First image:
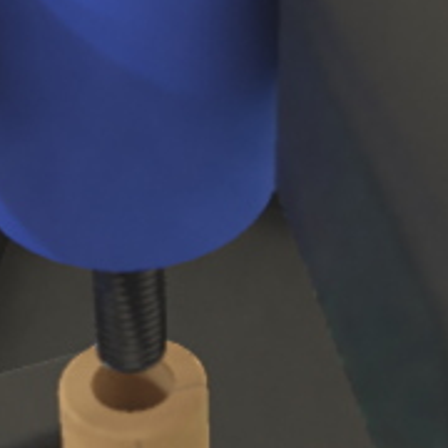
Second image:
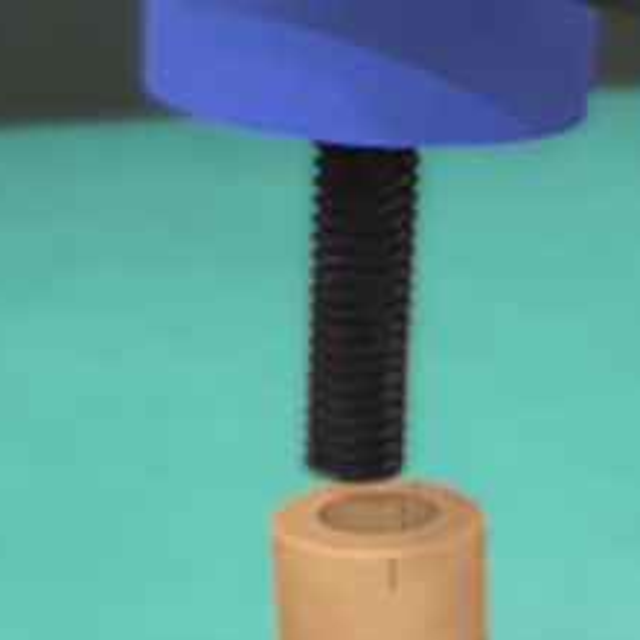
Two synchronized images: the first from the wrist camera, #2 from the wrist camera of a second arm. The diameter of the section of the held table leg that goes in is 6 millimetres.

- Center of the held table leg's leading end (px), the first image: (131, 348)
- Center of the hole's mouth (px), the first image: (132, 382)
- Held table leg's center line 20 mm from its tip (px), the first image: (126, 164)
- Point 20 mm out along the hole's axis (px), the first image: (120, 188)
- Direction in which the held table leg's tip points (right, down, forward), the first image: [-0.03, 0.79, 0.62]
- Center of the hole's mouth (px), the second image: (377, 512)
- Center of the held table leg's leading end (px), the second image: (353, 467)
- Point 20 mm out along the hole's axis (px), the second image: (362, 148)
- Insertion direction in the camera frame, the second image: [0.00, 0.88, 0.47]
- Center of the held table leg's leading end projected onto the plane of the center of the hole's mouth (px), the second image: (355, 510)
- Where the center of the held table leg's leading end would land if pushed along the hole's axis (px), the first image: (132, 371)
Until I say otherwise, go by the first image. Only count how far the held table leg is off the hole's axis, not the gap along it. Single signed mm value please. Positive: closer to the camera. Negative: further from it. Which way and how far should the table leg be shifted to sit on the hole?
1.3
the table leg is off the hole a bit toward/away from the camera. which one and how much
away, 1.3 mm
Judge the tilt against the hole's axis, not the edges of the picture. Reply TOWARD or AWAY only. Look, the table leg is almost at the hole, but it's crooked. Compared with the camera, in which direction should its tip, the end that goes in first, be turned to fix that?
TOWARD
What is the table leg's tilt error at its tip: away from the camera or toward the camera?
The tip is off by 5° away from the camera.
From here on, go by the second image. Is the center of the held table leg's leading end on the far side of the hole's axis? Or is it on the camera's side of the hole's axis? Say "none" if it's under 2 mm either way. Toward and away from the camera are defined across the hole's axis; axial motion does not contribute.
none
